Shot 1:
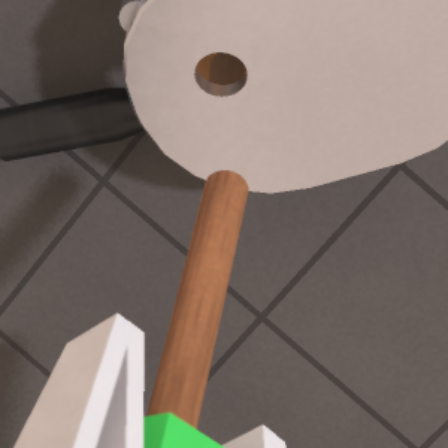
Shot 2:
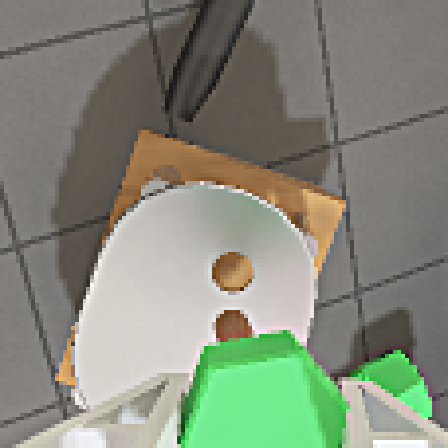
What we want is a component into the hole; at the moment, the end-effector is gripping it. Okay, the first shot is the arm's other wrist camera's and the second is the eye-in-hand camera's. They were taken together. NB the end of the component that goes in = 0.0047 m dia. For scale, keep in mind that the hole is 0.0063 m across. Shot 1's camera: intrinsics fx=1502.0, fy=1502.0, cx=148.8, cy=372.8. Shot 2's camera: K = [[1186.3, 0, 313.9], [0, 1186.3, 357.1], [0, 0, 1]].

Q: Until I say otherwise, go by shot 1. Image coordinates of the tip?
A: [227, 185]
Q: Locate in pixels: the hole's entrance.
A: [220, 74]
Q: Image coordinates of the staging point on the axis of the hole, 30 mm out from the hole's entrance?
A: [200, 242]
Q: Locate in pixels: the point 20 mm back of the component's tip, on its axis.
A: [197, 310]
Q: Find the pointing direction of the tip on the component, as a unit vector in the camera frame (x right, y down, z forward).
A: [0.18, -0.70, 0.69]
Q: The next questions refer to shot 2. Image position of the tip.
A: [231, 326]
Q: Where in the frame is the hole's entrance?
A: [232, 272]
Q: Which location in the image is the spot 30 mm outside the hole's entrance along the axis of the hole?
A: [231, 315]
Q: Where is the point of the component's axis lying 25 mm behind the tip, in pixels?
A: [246, 368]
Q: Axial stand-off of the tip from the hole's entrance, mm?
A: 23.0 mm
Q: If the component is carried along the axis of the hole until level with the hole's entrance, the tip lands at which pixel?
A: [232, 291]
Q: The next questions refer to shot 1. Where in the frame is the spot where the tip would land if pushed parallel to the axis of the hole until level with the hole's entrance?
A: [240, 61]
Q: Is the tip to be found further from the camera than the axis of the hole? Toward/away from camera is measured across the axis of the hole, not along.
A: no
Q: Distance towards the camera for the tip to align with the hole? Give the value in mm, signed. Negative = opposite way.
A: -2.2
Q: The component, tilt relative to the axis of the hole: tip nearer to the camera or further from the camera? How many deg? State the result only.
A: 1.3° further
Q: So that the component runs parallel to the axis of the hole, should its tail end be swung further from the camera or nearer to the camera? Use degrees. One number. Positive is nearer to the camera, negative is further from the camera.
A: -1.3
